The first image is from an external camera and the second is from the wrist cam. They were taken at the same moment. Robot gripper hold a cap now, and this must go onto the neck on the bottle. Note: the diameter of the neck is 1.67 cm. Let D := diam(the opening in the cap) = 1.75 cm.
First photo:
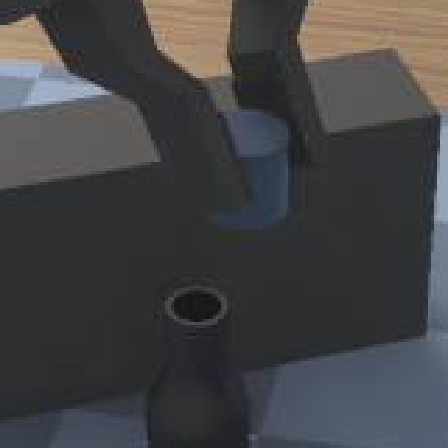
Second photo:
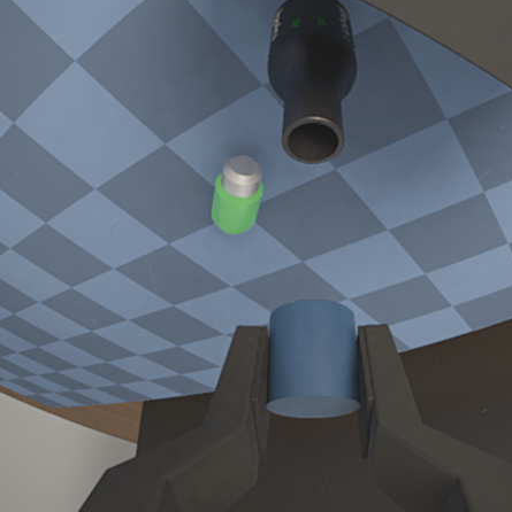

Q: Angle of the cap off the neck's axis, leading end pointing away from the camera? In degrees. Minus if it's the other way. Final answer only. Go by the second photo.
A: -1
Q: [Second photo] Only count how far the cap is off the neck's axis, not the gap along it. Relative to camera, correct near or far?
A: Near
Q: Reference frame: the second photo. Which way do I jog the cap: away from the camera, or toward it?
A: toward
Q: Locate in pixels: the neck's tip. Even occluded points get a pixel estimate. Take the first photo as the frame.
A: (196, 306)
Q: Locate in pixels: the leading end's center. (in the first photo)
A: (246, 206)
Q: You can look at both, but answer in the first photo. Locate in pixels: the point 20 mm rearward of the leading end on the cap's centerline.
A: (247, 139)
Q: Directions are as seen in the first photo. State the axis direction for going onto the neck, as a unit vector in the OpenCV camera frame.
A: [-0.02, 0.78, 0.63]
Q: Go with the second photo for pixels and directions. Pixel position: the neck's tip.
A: (312, 142)
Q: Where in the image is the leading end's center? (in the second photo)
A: (312, 318)
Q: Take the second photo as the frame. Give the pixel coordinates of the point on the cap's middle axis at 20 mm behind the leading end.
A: (313, 398)
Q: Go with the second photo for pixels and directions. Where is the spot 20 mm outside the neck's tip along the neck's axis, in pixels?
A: (313, 199)
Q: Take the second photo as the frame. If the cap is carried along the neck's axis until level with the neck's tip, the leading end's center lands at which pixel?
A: (311, 189)
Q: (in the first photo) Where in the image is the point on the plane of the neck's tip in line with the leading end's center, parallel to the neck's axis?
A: (245, 337)
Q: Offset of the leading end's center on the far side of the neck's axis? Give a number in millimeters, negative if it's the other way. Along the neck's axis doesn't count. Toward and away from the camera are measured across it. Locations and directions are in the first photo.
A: -13.3
